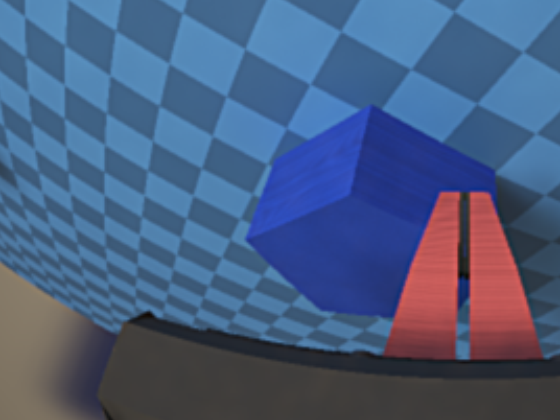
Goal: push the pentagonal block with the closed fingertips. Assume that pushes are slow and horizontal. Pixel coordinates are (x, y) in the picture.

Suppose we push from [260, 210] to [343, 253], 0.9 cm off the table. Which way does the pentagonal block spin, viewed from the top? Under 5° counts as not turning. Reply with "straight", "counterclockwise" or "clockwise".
counterclockwise
